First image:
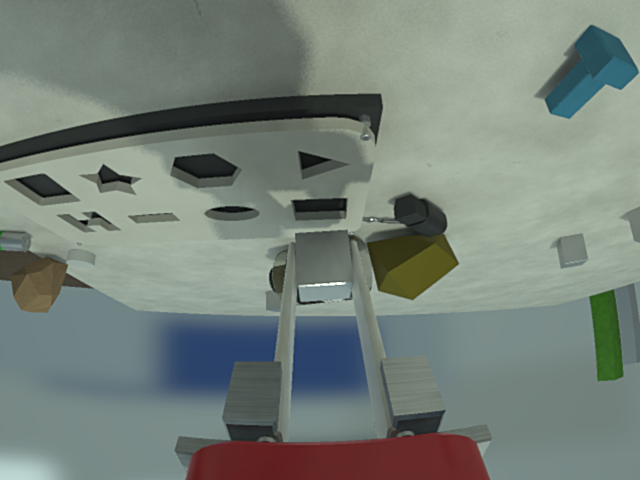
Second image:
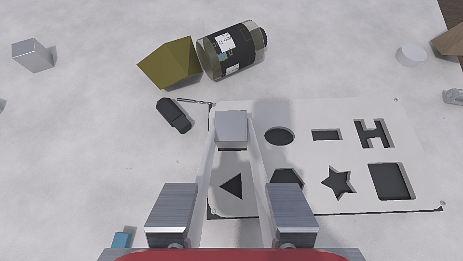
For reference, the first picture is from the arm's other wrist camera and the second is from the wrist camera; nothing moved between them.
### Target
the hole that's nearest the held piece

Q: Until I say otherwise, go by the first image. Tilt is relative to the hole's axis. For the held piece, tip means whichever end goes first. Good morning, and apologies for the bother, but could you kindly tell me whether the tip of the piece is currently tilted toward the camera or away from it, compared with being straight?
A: Away
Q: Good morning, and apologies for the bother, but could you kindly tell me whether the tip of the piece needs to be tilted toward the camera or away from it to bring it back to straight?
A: Toward
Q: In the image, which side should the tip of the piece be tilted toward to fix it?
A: Right
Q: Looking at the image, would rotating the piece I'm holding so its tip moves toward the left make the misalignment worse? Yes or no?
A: Yes
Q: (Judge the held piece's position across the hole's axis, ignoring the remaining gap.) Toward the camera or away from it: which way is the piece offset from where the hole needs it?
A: Toward
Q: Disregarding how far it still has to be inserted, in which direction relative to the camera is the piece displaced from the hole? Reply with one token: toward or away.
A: toward
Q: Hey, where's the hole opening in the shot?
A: (320, 210)
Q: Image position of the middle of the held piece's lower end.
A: (321, 242)
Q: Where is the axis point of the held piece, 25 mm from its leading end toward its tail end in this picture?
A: (324, 285)
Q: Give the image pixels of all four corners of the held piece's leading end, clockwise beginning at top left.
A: (294, 232), (347, 229), (344, 250), (297, 253)
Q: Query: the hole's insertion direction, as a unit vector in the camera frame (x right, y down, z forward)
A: [-0.03, -0.95, 0.31]
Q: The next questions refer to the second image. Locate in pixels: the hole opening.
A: (232, 137)
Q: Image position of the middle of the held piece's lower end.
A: (232, 134)
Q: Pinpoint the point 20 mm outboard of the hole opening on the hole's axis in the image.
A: (232, 129)
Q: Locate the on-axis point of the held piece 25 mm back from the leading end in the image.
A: (231, 126)
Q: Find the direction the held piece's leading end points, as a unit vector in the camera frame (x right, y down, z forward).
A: [0.04, 0.28, 0.96]
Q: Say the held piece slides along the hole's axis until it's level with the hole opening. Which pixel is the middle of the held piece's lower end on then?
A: (232, 142)
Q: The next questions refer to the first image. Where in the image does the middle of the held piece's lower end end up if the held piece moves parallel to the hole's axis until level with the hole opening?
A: (320, 206)
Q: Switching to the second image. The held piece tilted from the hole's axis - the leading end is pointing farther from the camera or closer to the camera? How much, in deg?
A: Farther, 7.3°
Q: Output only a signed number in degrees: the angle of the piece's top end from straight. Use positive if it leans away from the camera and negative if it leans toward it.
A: -7.3
